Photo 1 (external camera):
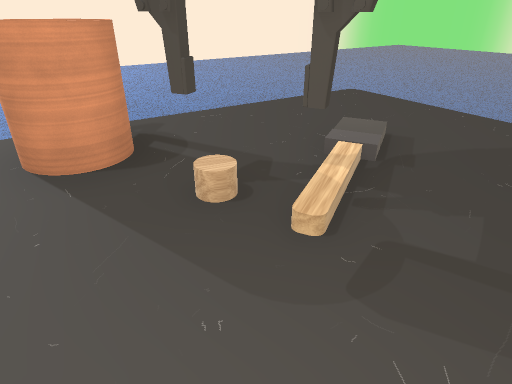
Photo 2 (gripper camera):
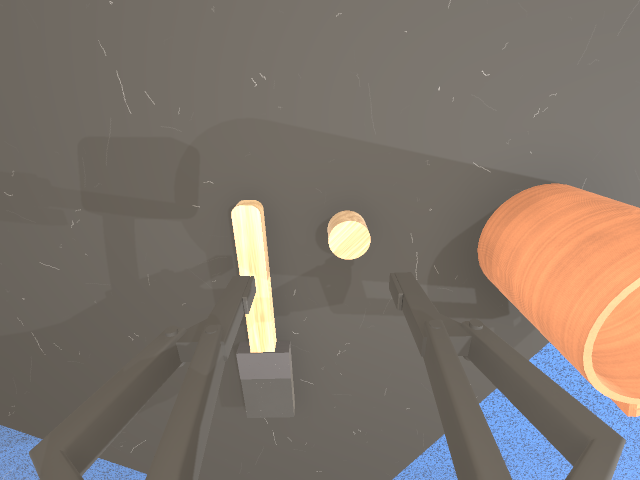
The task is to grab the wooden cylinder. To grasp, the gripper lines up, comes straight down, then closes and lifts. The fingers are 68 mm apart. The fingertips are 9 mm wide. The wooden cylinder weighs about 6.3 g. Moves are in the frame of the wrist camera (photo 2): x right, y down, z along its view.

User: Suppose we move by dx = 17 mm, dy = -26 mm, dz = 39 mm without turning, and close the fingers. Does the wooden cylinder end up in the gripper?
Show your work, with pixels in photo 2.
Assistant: Open fingertips: (294, 233) and (402, 231)
Their height above the table: 12 mm
Way in: clear.
The fingers overlap it by 8 mm from their tips.
Width at the pads: 25 mm
Once gripped, the pads press on it head-on.
Weight: about 6.3 g
Center of mass: (348, 234), 2 mm horizontally from the middle of where it's gripped
The pads can hold that.
Answer: Yes

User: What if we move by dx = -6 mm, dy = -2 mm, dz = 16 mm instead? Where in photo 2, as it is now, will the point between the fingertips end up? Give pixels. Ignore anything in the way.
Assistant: (310, 275)

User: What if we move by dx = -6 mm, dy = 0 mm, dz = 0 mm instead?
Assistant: (309, 282)

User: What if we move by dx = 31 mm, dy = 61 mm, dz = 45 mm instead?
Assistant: (369, 366)

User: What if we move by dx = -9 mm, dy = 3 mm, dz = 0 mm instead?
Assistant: (305, 288)

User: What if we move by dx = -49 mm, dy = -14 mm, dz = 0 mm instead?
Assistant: (226, 253)

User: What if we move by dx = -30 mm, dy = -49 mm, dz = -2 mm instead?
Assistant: (262, 185)

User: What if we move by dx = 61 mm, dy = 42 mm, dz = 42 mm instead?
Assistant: (417, 338)

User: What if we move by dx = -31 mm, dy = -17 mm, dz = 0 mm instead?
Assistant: (261, 248)
